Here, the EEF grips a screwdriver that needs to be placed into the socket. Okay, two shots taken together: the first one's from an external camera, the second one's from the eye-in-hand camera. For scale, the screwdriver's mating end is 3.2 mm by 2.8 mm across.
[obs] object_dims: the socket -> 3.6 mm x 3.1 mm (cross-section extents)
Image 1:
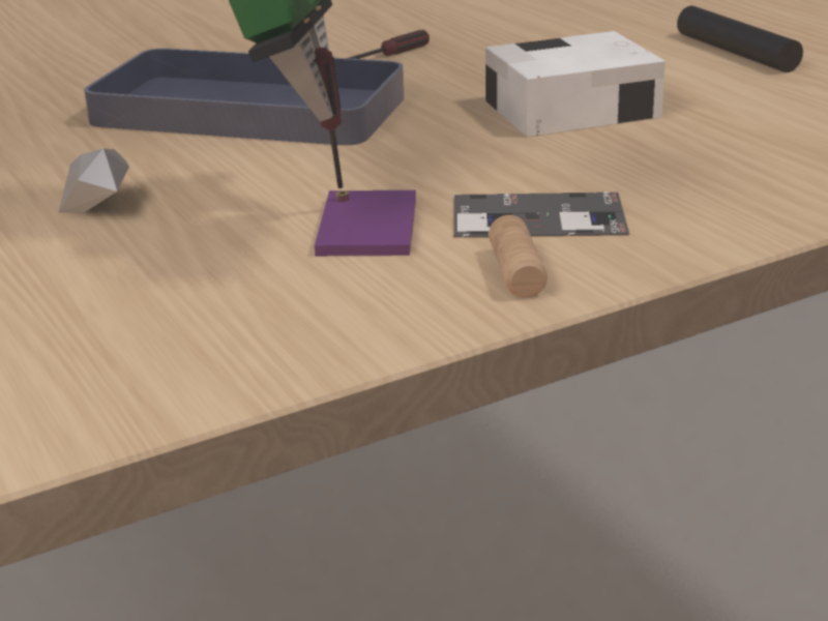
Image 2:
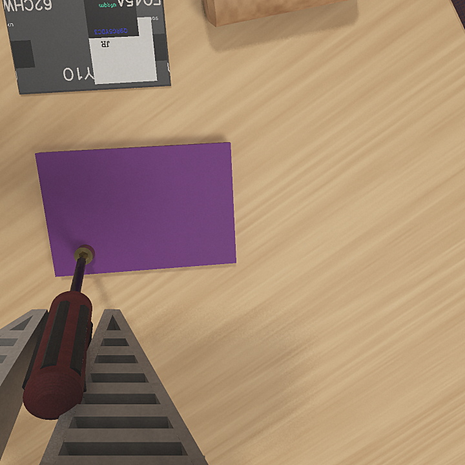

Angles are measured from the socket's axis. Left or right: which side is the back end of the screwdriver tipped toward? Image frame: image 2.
Right
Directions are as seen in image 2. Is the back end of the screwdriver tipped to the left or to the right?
right
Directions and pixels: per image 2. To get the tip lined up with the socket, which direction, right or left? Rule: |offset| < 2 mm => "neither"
neither
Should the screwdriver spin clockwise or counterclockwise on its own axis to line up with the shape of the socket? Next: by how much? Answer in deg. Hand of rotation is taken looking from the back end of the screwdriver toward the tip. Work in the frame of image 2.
Can't tell exactly from this view: probably between 19° clockwise and 10° counterclockwise. I'd look again from closer, or from another side.
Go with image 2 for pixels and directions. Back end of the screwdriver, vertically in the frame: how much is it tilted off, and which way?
3°, down
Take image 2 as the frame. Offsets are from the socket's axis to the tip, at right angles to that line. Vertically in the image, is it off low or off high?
Low
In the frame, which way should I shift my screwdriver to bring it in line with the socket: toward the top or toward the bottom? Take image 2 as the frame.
top
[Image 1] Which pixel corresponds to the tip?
(340, 187)
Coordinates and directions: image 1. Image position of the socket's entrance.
(342, 192)
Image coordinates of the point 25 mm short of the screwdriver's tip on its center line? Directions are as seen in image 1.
(334, 146)
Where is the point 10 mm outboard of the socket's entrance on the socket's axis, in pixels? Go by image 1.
(341, 175)
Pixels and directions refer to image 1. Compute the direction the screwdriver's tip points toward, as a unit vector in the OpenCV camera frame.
[0.09, 0.80, 0.60]
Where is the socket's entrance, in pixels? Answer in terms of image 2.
(83, 256)
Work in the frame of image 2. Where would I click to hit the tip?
(81, 260)
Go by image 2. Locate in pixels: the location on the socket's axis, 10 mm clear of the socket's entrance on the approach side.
(76, 265)
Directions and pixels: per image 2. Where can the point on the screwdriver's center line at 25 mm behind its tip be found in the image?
(75, 289)
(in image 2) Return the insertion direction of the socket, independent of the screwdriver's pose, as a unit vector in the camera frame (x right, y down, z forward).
[-0.09, -0.25, 0.96]
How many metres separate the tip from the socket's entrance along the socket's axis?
0.0029 m
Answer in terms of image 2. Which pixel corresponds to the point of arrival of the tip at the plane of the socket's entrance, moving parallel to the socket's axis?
(83, 258)
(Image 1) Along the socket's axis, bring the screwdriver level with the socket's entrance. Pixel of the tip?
(340, 192)
